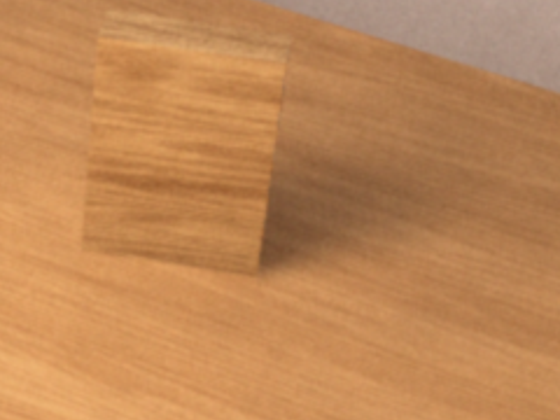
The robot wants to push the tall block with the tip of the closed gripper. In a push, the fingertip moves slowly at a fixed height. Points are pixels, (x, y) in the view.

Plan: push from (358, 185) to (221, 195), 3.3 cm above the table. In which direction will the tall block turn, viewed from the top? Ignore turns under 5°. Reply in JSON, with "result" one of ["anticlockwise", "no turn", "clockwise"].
{"result": "clockwise"}
